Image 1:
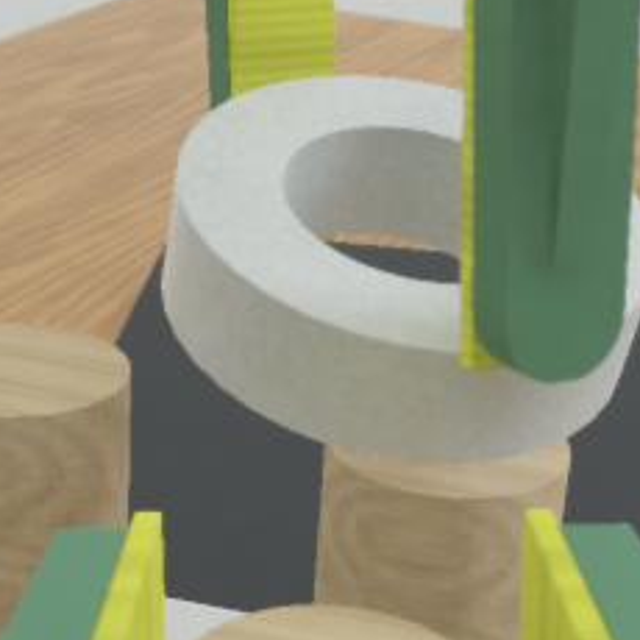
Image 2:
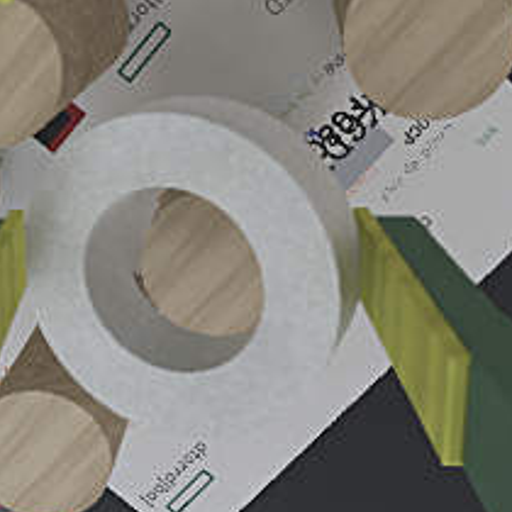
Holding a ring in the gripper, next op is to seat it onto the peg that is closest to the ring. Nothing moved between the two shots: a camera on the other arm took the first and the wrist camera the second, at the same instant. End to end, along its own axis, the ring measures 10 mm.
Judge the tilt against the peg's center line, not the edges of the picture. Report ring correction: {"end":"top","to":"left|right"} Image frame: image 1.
{"end":"top","to":"left"}

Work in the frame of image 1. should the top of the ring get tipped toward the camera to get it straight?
no

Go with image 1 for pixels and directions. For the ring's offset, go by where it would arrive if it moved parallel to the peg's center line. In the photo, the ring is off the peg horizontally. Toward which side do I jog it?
The right side

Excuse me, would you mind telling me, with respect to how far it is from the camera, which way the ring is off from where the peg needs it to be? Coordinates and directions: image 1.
Too near the camera

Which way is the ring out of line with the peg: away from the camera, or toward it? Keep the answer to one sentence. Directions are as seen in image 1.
It is out of line toward the camera.
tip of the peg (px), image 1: (448, 441)
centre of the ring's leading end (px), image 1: (393, 310)
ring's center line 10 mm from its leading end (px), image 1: (418, 206)
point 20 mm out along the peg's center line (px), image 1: (472, 216)
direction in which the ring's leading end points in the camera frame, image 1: [-0.16, 0.75, 0.64]
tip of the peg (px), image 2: (218, 265)
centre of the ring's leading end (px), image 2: (205, 251)
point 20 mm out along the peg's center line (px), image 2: (202, 329)
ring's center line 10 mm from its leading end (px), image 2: (172, 280)
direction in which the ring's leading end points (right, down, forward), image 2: [0.40, -0.24, 0.89]
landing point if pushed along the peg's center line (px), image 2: (215, 217)
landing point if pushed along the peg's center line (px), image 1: (380, 453)
